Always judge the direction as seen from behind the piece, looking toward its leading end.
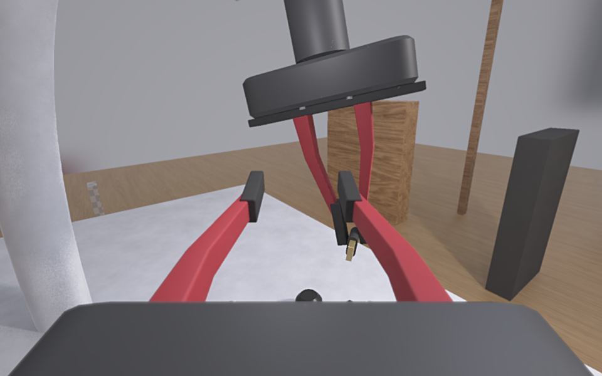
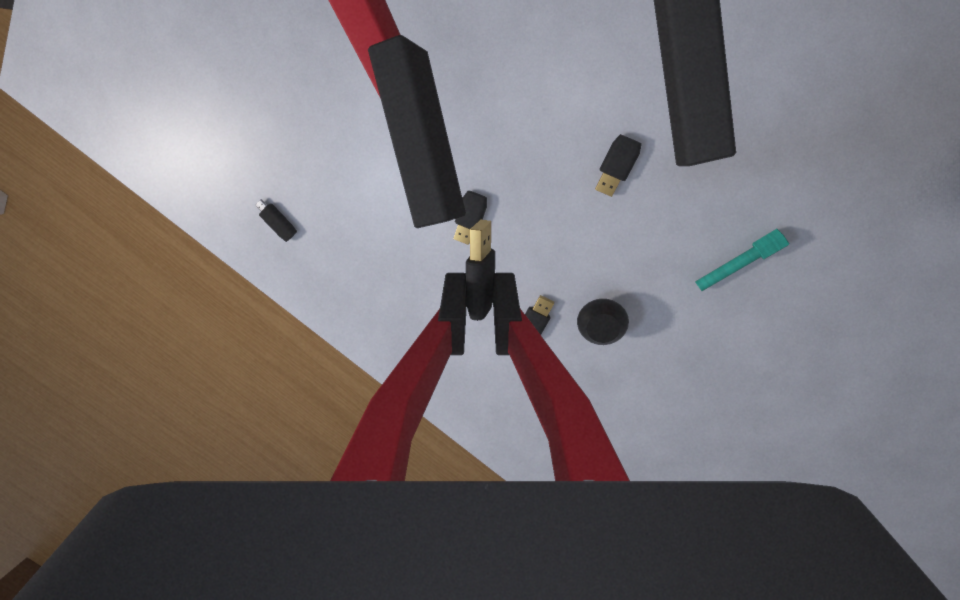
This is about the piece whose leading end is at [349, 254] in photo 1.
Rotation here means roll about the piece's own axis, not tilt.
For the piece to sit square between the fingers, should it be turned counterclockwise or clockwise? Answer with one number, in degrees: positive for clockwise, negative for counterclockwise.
19

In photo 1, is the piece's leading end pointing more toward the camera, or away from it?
toward

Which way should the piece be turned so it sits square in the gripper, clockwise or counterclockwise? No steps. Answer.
clockwise
